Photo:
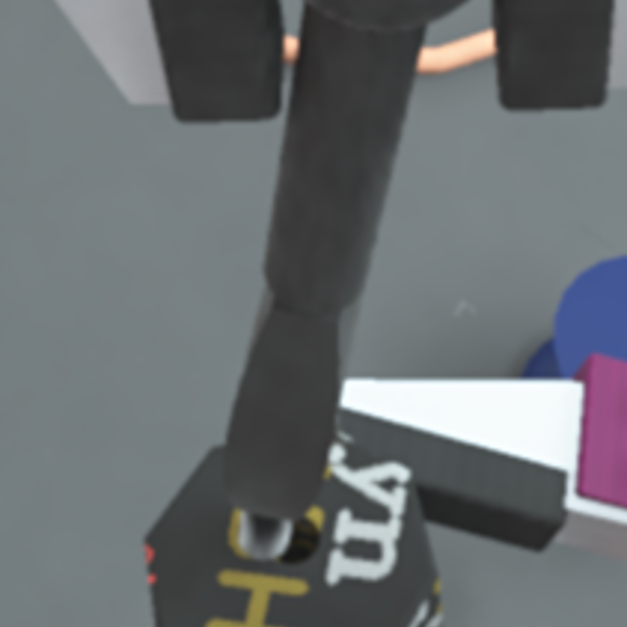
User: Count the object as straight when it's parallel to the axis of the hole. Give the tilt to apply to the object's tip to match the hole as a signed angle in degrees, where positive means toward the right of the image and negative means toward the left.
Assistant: +10°

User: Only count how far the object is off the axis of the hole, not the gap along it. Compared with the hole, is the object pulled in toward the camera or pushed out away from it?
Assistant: Pushed out

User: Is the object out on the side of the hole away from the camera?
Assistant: Yes

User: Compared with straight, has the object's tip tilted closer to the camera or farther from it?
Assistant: Farther from the camera.

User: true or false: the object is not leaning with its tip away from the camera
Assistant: false

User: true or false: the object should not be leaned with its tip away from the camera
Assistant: true

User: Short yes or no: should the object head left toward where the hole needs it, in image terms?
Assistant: No

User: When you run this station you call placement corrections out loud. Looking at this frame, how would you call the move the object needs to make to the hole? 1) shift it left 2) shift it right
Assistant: 2
